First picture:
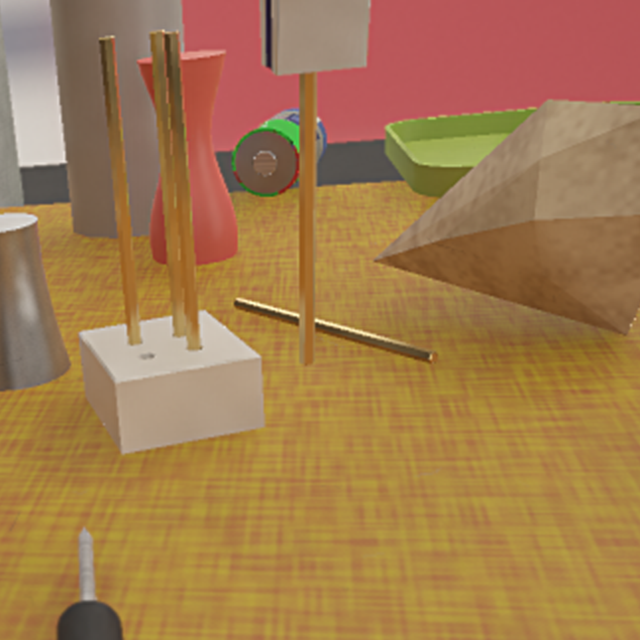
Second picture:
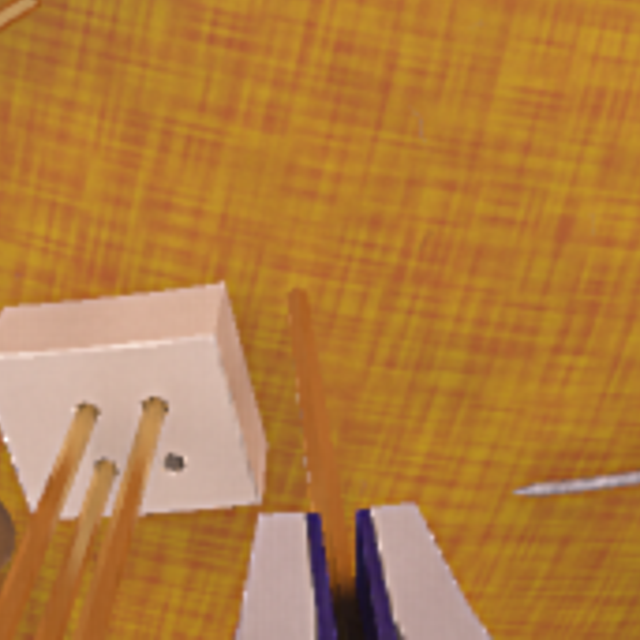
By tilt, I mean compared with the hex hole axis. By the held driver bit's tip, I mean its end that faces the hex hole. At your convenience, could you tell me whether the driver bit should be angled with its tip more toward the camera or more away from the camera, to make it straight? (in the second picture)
Toward

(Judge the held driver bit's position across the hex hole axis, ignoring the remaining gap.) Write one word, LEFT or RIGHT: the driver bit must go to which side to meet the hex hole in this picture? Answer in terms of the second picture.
LEFT

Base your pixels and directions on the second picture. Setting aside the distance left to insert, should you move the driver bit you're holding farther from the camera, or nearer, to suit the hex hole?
Farther

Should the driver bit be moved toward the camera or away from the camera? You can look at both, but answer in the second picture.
away from the camera

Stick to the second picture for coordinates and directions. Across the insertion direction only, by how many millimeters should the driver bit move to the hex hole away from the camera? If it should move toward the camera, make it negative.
+38 mm

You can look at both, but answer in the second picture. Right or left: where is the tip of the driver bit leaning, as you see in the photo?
left

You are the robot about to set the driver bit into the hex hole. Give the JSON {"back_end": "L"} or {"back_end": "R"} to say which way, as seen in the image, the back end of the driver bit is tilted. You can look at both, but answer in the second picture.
{"back_end": "R"}
